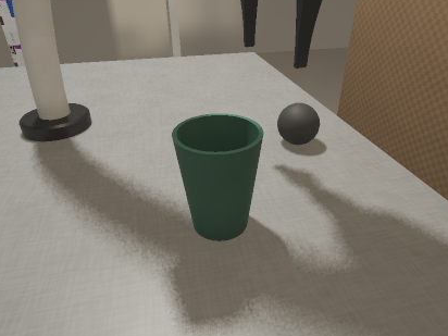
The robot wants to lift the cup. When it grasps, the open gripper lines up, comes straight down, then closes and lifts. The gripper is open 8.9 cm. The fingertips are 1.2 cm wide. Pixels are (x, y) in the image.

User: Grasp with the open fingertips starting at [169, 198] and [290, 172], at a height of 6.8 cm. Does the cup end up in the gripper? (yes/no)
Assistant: no
